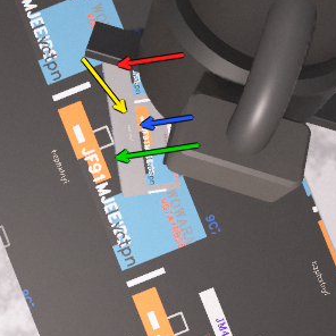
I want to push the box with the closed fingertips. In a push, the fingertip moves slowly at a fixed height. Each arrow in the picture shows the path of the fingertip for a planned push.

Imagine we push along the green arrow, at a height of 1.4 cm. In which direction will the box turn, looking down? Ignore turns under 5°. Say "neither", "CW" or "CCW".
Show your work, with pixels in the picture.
The push goes from (197, 145) to (117, 157).
In the picture, it goes mostly left.
The center of mass is at (139, 125).
The push's line passes below the center of mass.
Pushing left, below the center of mass, turns it clockwise.
Answer: CW
